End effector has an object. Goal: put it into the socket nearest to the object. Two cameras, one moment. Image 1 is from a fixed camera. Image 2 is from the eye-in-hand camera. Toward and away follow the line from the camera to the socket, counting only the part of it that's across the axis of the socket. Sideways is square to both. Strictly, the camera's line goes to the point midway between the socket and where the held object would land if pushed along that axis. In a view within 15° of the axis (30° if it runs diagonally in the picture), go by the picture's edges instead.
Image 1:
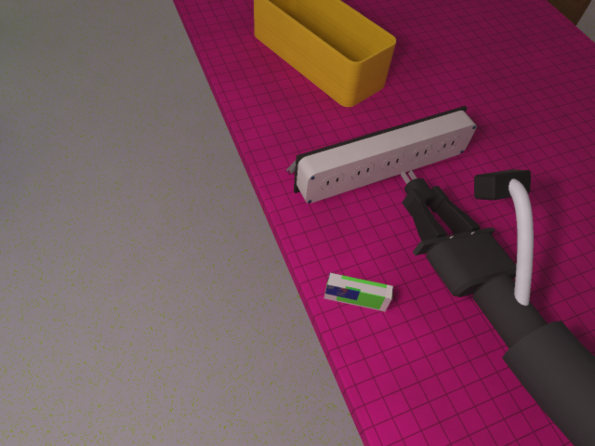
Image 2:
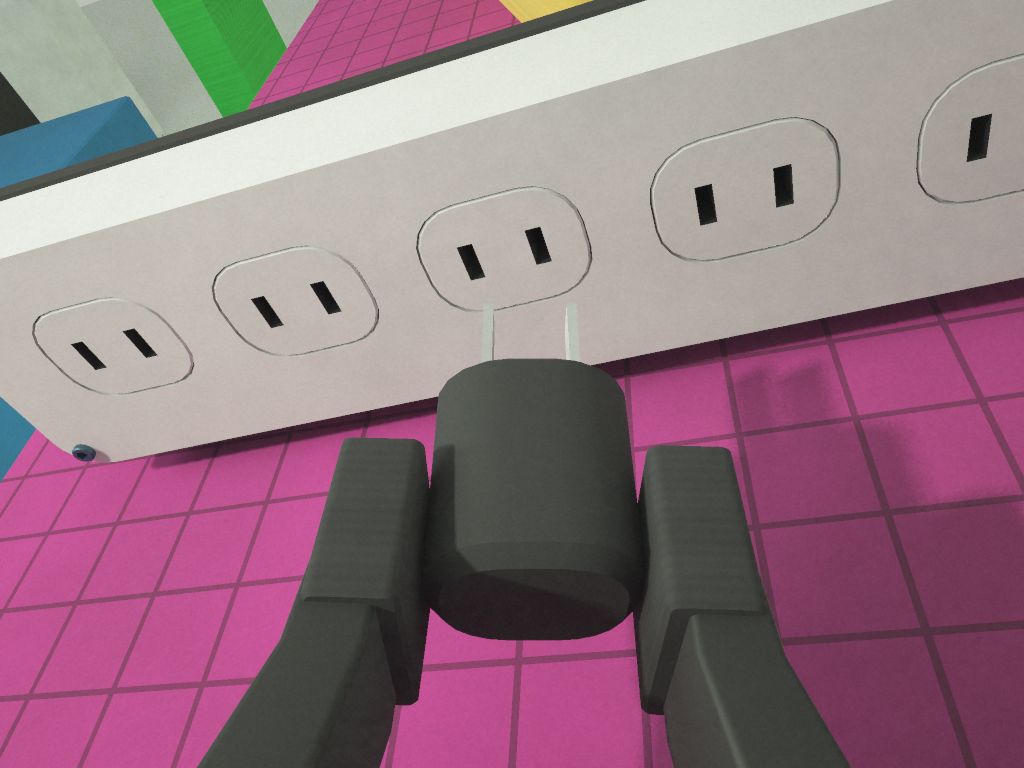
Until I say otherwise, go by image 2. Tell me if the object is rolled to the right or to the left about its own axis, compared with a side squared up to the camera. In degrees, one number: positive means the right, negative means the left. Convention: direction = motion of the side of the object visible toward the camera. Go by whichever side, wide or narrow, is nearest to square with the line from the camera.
1.1
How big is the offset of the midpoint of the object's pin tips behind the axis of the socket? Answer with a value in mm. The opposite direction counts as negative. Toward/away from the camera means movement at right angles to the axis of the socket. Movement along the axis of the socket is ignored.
-3.7
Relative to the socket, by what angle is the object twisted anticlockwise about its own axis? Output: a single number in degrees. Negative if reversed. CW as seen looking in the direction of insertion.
-17.1
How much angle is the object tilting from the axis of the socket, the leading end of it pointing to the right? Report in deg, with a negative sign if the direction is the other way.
-1.3
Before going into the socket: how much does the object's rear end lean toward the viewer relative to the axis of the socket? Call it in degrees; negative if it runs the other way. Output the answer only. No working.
-4.2
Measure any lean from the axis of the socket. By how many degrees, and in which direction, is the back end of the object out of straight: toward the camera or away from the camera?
4.2°, away from the camera
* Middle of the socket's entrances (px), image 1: (393, 162)
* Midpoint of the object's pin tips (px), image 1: (406, 172)
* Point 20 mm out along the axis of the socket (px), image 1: (401, 173)
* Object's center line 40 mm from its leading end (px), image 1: (422, 197)
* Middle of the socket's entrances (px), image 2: (504, 254)
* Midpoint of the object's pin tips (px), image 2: (529, 316)
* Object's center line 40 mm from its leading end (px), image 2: (532, 544)
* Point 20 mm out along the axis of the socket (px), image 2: (500, 327)
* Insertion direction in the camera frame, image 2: [0.03, -0.71, 0.70]
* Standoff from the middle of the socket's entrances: 21.4 mm
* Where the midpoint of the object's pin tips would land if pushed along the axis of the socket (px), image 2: (531, 238)
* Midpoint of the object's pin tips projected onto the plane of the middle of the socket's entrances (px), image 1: (397, 159)
